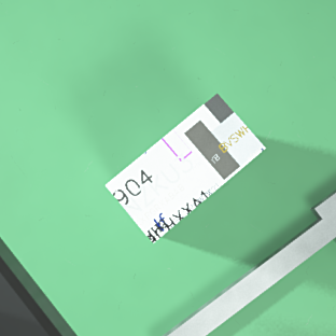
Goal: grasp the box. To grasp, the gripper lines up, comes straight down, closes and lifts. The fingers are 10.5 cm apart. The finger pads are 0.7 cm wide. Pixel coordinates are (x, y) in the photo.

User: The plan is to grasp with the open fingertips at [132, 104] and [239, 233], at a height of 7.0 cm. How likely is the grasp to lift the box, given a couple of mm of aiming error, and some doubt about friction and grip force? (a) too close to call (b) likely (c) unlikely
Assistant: b
